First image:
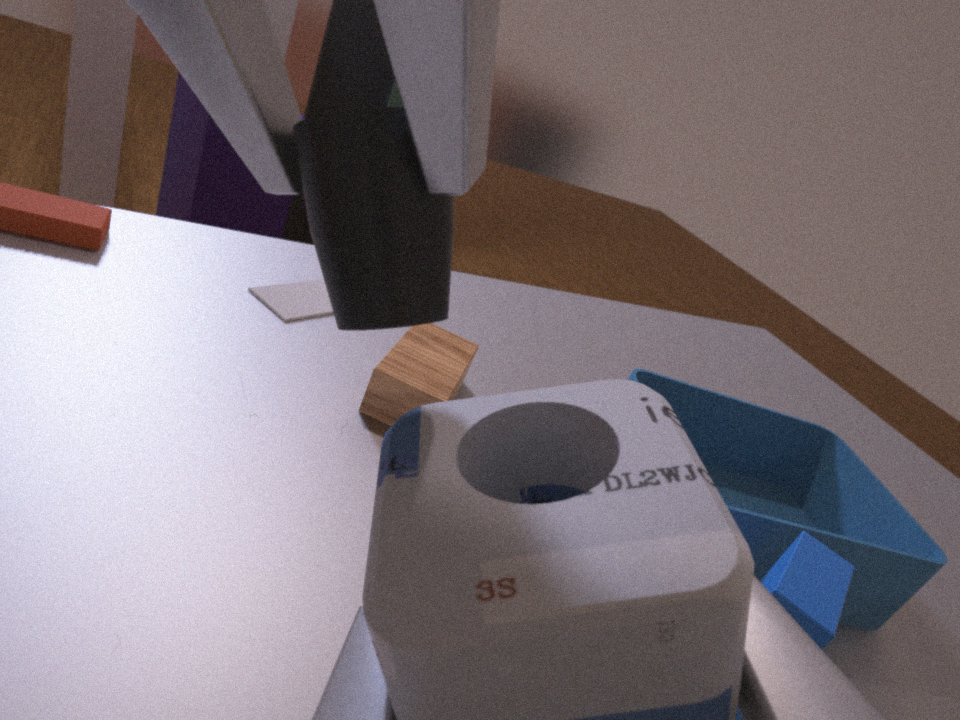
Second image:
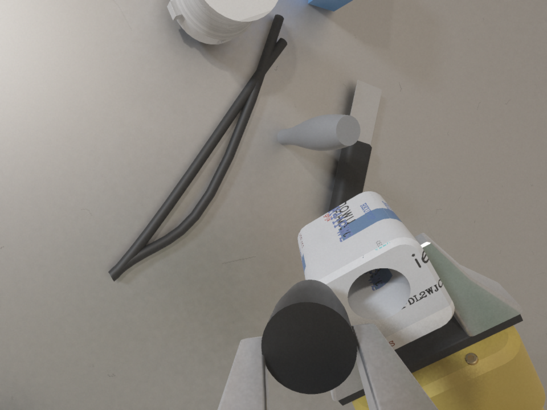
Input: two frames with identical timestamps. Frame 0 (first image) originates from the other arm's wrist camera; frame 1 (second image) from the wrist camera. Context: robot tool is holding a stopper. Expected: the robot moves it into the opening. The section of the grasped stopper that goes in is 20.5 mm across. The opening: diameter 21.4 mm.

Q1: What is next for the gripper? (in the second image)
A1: Tilt the stopper's rear end 2° right and 21° farther from the camera, pivoting on its leading end. Move the stopper 22 mm right and 14 mm farther from the camera. Then slide it straight in.
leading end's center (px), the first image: [393, 322]
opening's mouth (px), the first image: [536, 447]
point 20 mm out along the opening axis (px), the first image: [522, 310]
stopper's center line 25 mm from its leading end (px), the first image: [374, 147]
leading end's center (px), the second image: [310, 305]
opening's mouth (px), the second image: [379, 294]
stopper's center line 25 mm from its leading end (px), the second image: [308, 342]
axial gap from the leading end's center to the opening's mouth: 12 mm
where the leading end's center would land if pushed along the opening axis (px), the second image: [306, 282]
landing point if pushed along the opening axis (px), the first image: [408, 390]
